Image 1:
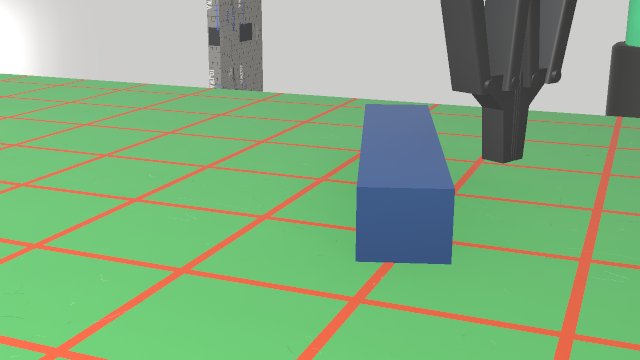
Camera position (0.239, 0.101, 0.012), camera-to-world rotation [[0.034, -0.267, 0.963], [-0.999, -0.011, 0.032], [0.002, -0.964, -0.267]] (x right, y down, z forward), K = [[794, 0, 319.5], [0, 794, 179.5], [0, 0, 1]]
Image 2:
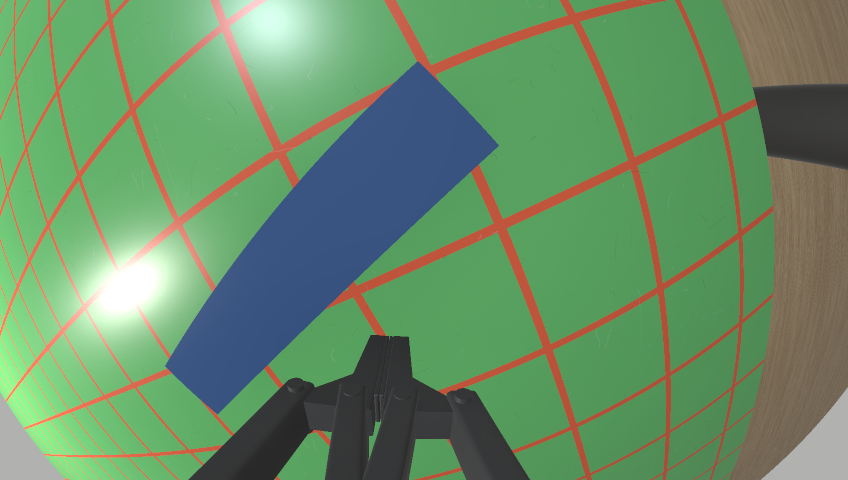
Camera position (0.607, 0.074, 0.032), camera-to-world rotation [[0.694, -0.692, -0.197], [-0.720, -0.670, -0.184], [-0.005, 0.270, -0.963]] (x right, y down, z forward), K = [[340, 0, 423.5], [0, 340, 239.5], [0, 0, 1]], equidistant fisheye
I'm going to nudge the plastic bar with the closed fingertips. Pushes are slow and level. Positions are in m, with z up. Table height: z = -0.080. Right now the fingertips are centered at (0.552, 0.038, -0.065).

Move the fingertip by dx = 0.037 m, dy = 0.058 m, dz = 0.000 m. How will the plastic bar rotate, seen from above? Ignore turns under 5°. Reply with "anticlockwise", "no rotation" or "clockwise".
anticlockwise
